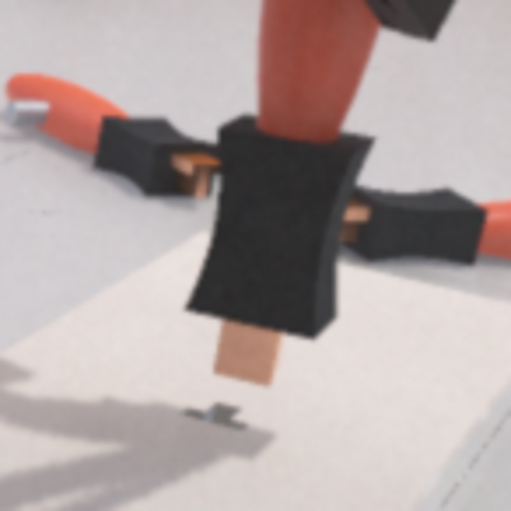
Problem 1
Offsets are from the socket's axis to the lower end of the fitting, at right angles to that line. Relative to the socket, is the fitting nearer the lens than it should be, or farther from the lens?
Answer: Nearer

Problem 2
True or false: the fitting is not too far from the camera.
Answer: True

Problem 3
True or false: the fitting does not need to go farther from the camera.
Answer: False

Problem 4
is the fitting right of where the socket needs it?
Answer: yes
